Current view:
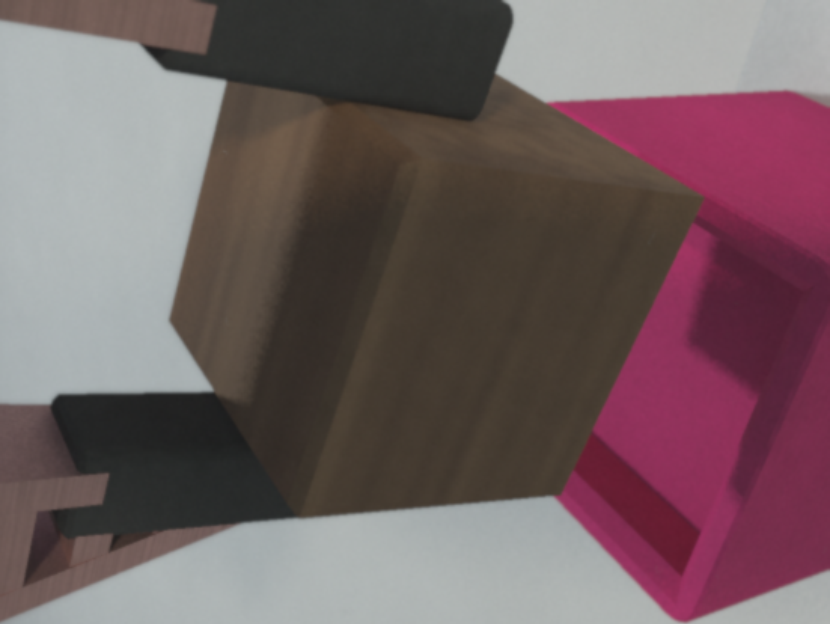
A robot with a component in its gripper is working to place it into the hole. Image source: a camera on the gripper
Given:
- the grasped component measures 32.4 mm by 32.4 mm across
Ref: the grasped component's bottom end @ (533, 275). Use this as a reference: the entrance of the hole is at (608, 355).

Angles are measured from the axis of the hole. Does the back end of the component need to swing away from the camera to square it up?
Yes
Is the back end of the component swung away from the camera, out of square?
No
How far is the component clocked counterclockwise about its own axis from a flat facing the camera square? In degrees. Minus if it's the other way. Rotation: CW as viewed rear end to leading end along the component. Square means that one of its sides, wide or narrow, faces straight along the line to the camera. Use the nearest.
-26
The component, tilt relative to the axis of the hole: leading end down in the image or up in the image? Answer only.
Down
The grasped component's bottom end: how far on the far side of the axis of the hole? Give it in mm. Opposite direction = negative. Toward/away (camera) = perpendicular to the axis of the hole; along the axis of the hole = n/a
-10.2
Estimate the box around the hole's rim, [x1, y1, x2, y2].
[486, 142, 789, 581]
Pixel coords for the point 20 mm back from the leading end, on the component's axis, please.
(374, 265)
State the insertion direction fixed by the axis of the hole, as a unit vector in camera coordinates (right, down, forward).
[0.88, -0.15, 0.45]
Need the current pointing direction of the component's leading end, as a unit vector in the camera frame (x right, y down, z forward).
[0.84, 0.00, 0.54]
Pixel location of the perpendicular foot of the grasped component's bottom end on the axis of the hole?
(494, 378)
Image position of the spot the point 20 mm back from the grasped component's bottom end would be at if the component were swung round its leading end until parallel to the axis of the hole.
(367, 300)
